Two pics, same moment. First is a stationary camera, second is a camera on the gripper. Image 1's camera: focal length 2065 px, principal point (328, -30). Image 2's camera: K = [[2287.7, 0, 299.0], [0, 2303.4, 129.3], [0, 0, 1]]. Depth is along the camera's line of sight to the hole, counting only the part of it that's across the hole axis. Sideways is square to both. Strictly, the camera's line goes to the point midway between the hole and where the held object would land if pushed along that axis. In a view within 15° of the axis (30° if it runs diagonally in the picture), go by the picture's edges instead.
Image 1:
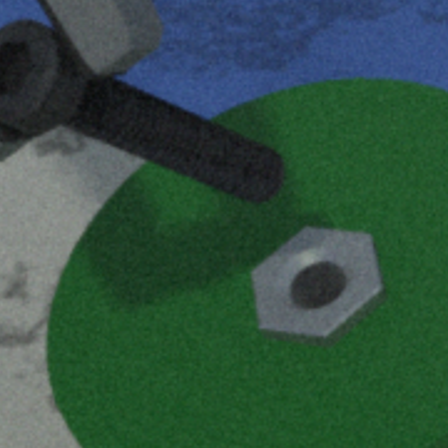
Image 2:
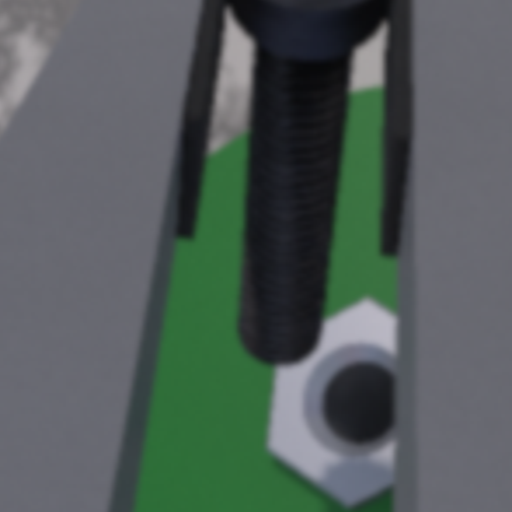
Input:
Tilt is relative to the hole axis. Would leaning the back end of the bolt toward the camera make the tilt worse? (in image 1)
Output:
Yes
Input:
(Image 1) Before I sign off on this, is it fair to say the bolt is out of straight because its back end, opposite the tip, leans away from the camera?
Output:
No
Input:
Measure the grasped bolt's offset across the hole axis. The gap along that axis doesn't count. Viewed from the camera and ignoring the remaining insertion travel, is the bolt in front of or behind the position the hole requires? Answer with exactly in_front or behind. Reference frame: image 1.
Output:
in_front
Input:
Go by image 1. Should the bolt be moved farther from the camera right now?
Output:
Yes
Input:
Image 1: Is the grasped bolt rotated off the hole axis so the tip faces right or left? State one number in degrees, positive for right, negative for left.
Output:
23
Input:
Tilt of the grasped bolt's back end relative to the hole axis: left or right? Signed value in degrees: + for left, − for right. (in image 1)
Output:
23
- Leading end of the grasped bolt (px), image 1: (262, 176)
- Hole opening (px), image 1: (314, 278)
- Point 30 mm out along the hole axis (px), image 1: (245, 139)
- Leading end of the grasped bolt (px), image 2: (279, 332)
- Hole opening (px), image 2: (357, 399)
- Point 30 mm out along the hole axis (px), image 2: (254, 325)
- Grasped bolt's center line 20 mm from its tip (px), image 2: (290, 202)
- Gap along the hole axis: 23.5 mm
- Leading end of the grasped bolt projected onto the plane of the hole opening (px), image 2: (357, 389)
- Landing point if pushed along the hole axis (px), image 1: (315, 283)
